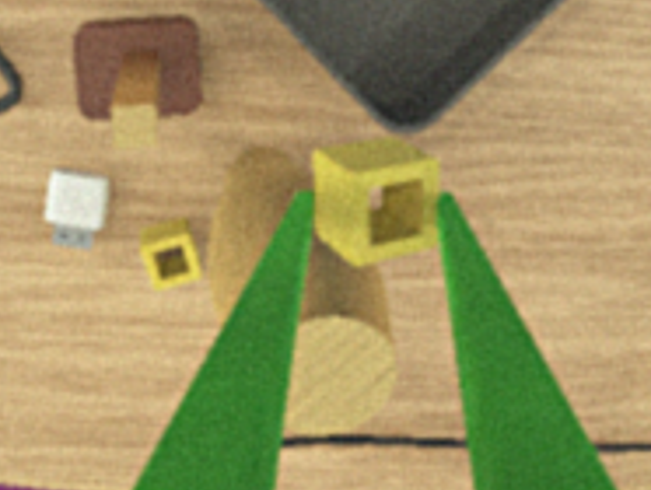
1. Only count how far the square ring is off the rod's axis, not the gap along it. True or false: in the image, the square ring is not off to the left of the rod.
True

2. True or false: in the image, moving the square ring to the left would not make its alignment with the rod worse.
True

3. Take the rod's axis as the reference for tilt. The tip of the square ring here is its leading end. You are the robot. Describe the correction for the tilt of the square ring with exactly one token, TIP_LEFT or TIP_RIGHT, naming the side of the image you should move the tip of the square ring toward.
TIP_RIGHT

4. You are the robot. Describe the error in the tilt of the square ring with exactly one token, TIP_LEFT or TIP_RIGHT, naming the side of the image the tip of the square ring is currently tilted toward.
TIP_LEFT

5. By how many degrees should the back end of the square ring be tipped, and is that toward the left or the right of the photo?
15°, toward the left.
